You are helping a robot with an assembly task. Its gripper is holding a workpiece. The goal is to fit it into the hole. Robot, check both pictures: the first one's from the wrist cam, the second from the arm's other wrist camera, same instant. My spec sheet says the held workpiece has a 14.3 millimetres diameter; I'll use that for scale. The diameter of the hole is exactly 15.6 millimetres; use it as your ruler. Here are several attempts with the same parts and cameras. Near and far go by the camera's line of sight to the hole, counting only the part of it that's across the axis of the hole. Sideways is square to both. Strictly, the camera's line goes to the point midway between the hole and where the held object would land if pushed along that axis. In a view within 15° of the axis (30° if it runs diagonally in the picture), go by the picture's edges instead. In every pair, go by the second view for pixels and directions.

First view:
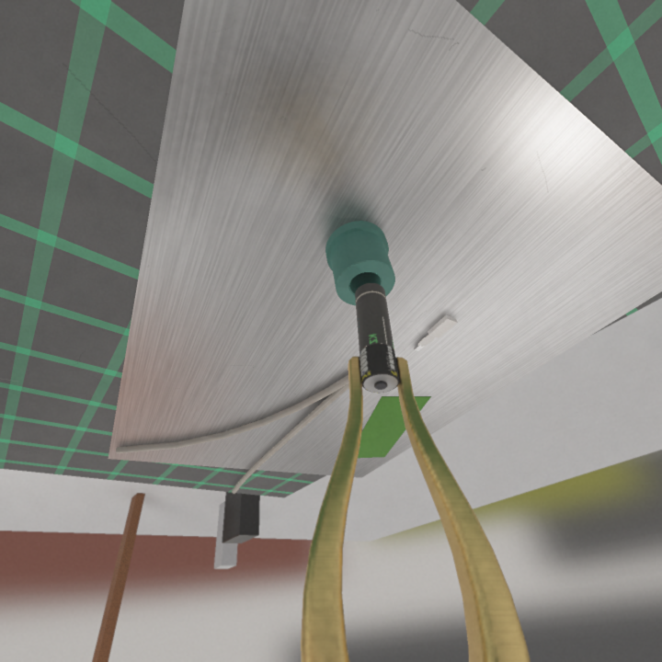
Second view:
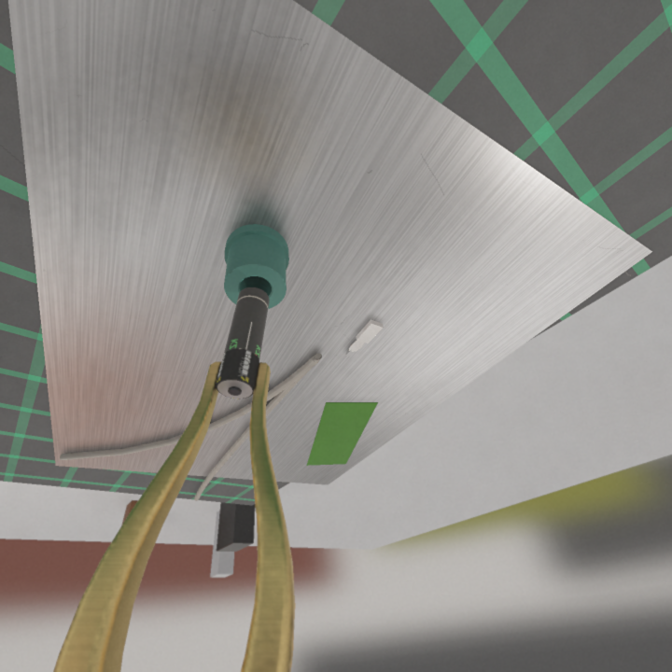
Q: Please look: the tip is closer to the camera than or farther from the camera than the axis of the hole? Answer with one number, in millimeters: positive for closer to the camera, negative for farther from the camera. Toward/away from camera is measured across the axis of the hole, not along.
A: 2.8
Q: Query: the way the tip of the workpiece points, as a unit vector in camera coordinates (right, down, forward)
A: [0.00, -0.76, 0.64]

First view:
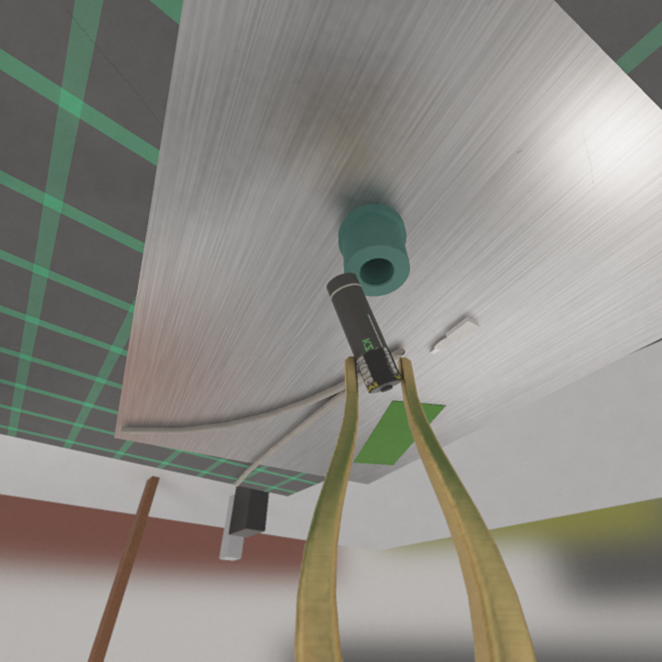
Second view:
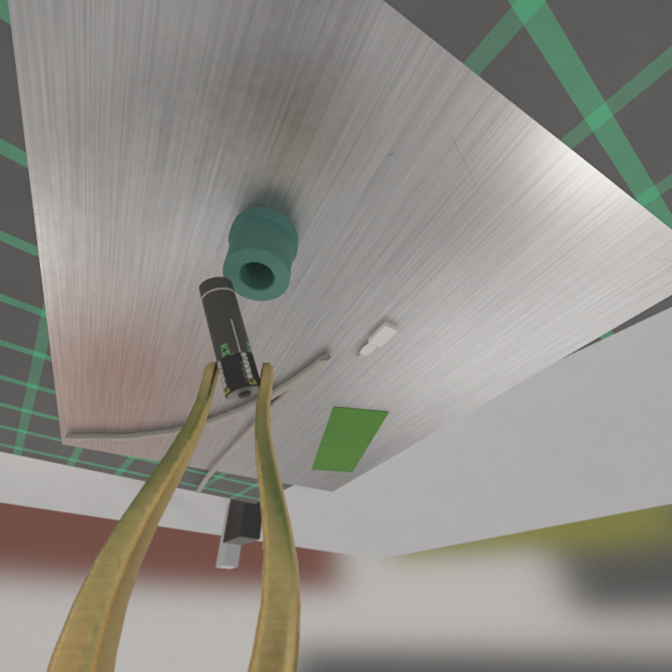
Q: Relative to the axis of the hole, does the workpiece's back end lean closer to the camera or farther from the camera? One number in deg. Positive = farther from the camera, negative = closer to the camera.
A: 10
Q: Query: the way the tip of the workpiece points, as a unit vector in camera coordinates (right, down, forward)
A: [-0.33, -0.88, 0.35]
